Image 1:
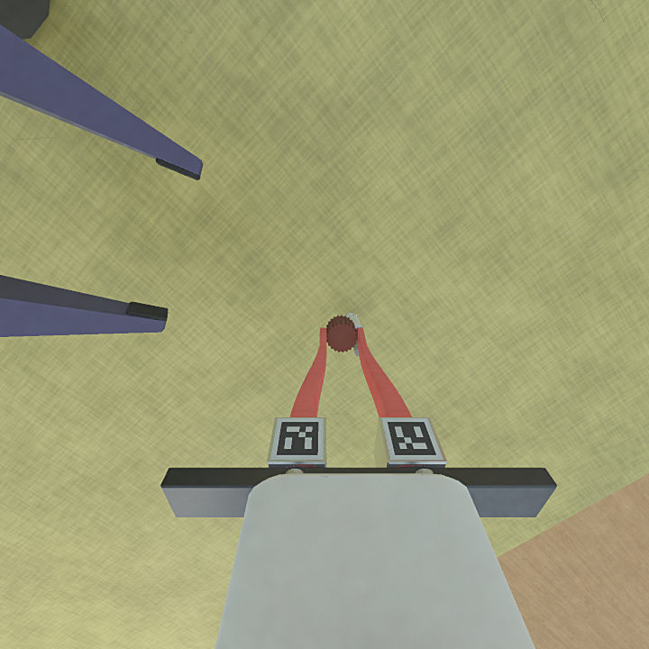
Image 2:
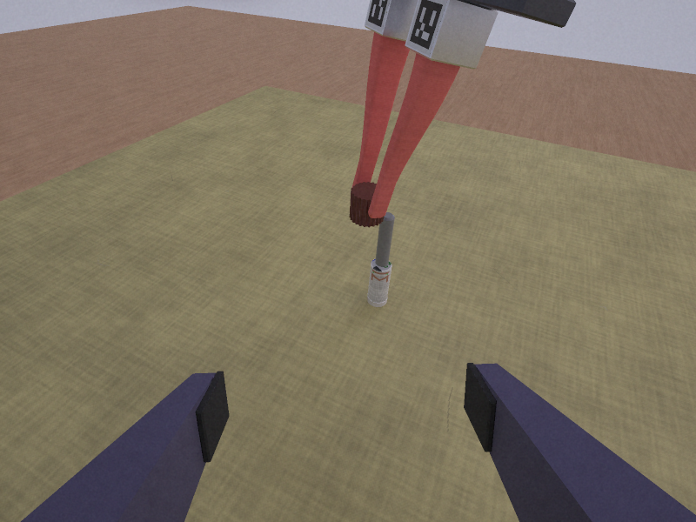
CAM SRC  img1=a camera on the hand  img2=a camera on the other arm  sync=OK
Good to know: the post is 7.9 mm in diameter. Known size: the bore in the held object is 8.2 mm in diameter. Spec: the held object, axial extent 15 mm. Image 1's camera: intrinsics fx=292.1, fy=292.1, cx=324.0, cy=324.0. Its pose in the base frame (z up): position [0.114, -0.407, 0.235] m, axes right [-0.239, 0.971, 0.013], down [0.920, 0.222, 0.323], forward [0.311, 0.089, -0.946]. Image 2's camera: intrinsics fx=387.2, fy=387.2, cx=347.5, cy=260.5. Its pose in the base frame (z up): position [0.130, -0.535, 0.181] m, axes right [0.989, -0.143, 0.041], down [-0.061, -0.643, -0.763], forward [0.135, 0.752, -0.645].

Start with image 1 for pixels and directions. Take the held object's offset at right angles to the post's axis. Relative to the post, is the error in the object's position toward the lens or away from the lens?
Toward the lens

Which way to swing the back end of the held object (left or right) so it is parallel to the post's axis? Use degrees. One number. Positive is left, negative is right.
-1

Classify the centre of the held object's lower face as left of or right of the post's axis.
left

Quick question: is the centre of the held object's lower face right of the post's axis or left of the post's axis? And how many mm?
left, 8.1 mm
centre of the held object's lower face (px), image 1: (340, 328)
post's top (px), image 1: (360, 352)
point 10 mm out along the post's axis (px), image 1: (362, 358)
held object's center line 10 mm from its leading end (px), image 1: (341, 335)
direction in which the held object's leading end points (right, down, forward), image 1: [0.00, -0.32, 0.95]
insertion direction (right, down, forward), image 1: [-0.01, -0.32, 0.95]
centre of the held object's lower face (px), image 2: (366, 217)
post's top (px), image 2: (387, 215)
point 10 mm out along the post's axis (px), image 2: (389, 199)
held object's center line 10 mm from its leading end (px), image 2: (368, 199)
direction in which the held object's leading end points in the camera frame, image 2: [-0.05, 0.75, 0.65]
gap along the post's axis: 11.6 mm
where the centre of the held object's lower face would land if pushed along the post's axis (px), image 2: (364, 236)
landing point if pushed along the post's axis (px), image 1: (339, 322)

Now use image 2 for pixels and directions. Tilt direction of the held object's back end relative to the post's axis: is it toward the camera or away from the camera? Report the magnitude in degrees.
toward, 1°
